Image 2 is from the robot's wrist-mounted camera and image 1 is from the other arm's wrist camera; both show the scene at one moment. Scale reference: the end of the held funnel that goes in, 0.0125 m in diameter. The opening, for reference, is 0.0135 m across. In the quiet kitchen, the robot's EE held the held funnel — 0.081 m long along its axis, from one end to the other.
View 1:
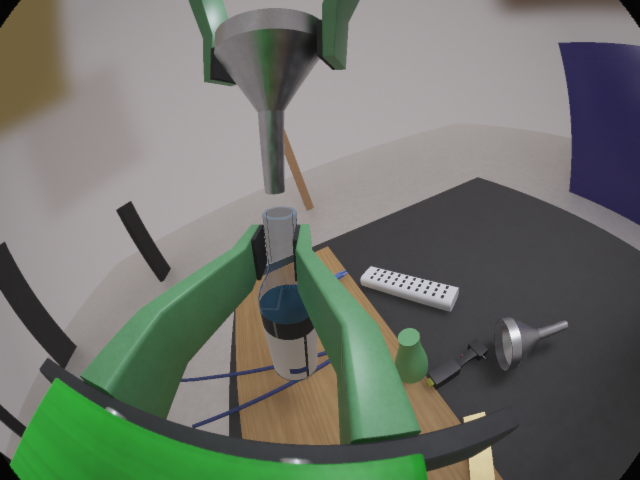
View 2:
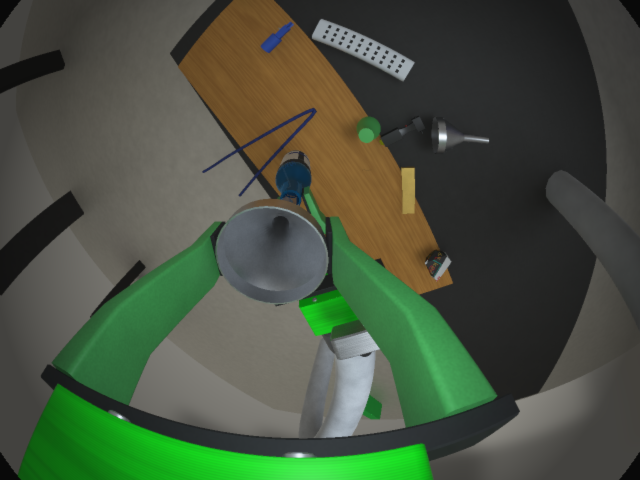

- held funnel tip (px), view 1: [274, 191]
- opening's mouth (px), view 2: [290, 200]
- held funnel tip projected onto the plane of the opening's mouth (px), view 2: [287, 198]
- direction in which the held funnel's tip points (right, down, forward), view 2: [-0.03, -0.46, 0.89]
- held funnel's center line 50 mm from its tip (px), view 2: [278, 231]
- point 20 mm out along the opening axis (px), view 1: [276, 173]
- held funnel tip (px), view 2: [286, 203]
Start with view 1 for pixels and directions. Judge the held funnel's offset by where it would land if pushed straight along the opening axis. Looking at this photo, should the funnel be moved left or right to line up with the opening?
It should be moved right.
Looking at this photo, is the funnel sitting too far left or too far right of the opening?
It's sitting too far left.
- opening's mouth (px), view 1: [279, 212]
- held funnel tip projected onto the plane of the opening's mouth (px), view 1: [276, 210]
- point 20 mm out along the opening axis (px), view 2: [289, 210]
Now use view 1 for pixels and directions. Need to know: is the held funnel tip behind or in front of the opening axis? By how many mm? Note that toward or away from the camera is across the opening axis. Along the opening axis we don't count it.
behind, 3 mm
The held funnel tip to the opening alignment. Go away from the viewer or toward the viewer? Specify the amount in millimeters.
toward, 3 mm
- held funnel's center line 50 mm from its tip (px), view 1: [270, 91]
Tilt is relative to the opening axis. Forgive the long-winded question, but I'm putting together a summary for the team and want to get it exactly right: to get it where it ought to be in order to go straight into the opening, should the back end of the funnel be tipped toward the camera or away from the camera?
Toward
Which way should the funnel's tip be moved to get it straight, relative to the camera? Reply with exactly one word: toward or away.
away
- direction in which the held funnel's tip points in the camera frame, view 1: [0.01, 0.91, 0.42]
